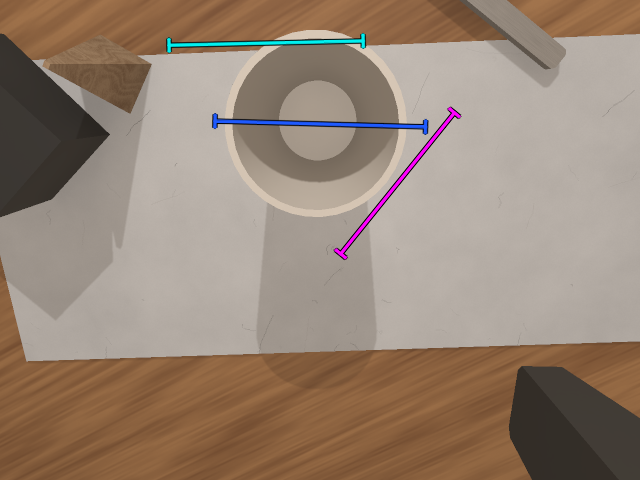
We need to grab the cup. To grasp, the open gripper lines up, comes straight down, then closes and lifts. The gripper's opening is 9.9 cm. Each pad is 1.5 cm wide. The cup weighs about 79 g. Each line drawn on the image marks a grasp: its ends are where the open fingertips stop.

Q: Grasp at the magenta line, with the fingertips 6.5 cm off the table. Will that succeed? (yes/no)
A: no
